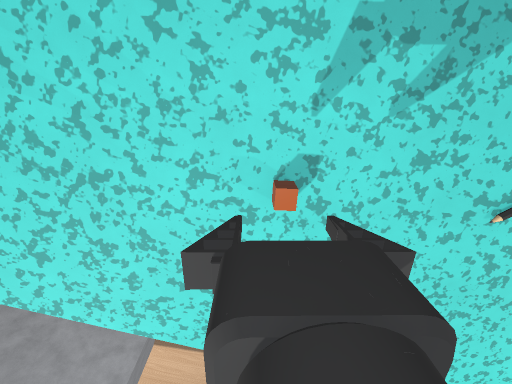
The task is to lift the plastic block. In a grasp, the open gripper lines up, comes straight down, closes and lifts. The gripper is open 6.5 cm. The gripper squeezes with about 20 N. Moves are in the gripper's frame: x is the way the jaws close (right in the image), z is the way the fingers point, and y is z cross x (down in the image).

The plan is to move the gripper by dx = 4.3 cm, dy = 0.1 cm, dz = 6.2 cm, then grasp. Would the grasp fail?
Yes.

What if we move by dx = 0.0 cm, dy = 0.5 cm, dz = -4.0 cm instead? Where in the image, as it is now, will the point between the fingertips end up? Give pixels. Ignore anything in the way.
[292, 259]

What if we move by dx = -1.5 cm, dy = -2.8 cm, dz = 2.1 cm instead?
[264, 179]
